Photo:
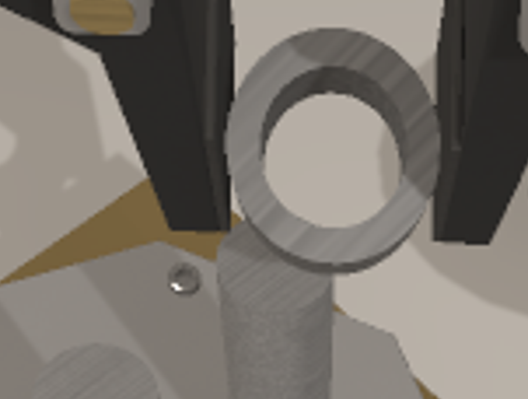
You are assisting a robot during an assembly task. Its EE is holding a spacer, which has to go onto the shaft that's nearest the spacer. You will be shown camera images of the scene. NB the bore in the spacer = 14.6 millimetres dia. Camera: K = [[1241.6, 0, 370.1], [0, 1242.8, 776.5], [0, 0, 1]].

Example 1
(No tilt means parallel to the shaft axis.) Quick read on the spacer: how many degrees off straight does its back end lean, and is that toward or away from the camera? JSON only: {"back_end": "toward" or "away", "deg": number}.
{"back_end": "toward", "deg": 33}
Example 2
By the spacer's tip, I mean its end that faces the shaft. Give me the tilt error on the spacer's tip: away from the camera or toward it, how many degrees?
Away from the camera, 33°
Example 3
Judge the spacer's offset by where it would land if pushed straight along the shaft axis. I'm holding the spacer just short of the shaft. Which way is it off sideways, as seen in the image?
Right.
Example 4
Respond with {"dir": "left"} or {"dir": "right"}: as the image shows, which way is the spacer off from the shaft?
{"dir": "right"}
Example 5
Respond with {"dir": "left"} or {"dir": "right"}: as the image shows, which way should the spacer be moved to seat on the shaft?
{"dir": "left"}
